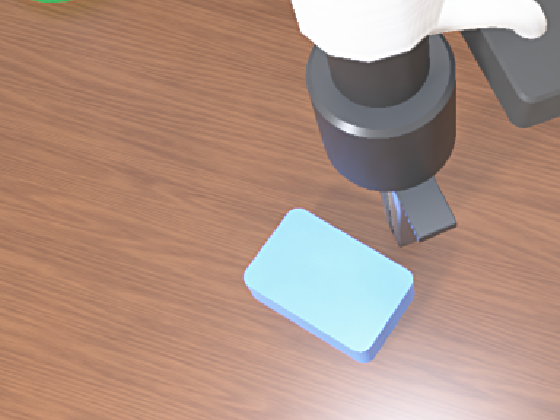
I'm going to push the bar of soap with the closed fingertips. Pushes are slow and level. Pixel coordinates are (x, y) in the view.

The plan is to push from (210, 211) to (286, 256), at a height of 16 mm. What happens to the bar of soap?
It slides along with almost no turn.
